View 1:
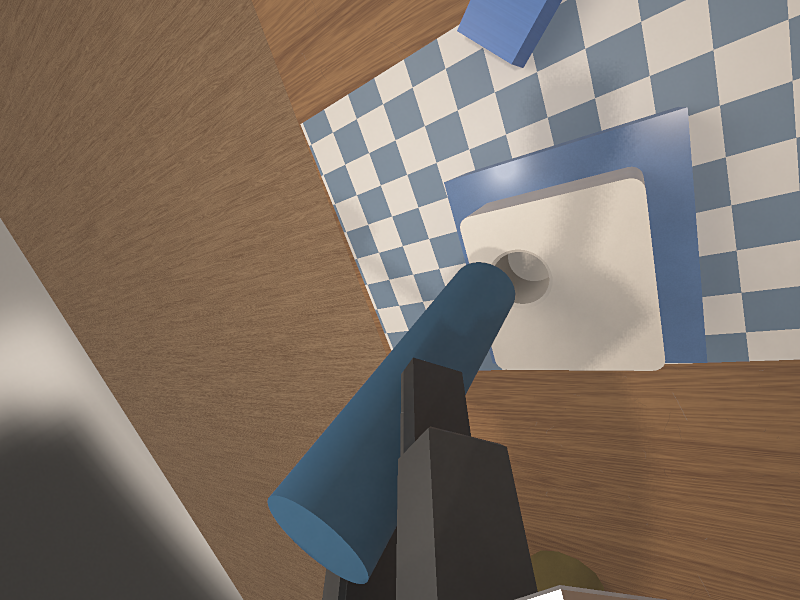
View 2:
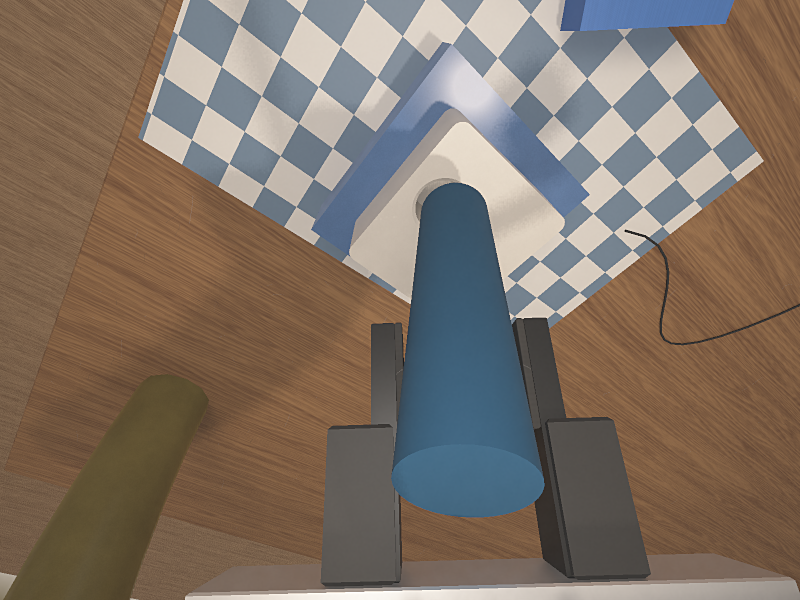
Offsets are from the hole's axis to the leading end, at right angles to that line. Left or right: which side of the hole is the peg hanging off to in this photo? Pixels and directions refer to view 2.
right

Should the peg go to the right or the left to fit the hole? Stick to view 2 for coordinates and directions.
It should go to the left.

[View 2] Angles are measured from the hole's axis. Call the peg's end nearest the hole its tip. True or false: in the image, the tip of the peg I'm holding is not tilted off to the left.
True

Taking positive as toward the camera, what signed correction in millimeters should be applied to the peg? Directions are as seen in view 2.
-11.2 mm

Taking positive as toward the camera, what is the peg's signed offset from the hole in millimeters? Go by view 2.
+11.2 mm
